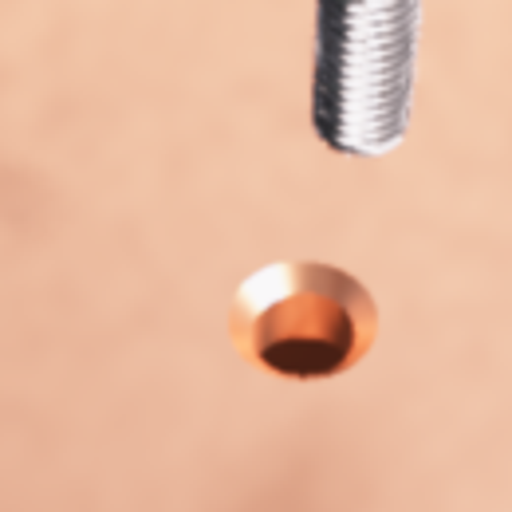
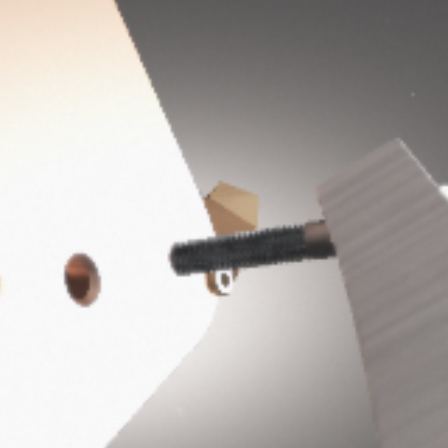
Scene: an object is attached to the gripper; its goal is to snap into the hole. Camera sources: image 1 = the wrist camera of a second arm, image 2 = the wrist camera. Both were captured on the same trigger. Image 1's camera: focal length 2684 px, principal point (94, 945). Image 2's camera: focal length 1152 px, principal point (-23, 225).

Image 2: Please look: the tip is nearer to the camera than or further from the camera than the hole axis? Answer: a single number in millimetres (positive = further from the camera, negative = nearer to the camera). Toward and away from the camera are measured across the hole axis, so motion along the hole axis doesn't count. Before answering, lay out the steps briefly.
Image 2: tip at (177, 259), hole at (82, 279)
Image 1: tip at (360, 120), hole at (303, 320)
Let g be the gap along the axis, d the offset away from image 2's camera, and s the offset downward in image 2
s ≈ -0.6 mm
In image 2 it looks 13.4 mm out along the axis: 0.75 g + 0.66 d = 13.4
In image 1 it looks 2.6 mm across the axis (right is positive): 0.92 d - 0.38 s = 2.6
Solving: g = 15.6 mm, d = 2.6 mm
Answer: 2.6
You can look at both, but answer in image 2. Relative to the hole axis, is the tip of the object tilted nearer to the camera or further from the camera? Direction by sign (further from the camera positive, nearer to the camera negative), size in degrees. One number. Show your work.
Tip at (177, 259)
20 mm back along its center line: (308, 241)
If it were straight, that would be at (305, 237)
The difference has a component of 2.8 px further from the camera
At about 4.16 px/mm, that's 2.8 / 4.16 = 0.7 mm
Its tail end leans asin(0.7 / 20) = 2° that way, so its tip points nearer to the camera
Answer: -2
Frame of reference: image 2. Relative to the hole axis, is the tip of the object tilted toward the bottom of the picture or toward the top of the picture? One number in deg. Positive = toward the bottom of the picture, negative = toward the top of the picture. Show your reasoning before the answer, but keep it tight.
Tip at (177, 259)
20 mm back along its center line: (308, 241)
If it were straight, that would be at (305, 237)
The difference has a component of 4.9 px toward the bottom of the picture
At about 7.98 px/mm, that's 4.9 / 7.98 = 0.6 mm
Its tail end leans asin(0.6 / 20) = 2° that way, so its tip points toward the top of the picture
Answer: -2
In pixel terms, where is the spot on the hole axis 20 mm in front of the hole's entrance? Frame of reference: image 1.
(309, 48)
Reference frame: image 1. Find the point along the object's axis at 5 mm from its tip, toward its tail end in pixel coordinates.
(365, 48)
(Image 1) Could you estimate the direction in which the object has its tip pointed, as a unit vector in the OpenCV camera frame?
[0.04, 0.40, 0.91]
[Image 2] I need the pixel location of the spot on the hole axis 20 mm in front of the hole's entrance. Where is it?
(193, 260)
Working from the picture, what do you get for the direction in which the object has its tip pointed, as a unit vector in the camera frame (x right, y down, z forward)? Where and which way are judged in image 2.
[-0.71, 0.13, 0.70]
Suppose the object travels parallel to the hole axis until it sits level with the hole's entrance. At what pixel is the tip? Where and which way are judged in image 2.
(93, 274)
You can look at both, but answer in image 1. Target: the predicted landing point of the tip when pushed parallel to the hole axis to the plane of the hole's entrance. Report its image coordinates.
(350, 327)
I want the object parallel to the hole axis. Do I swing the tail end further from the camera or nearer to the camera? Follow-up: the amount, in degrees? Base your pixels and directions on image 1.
further, 2 degrees
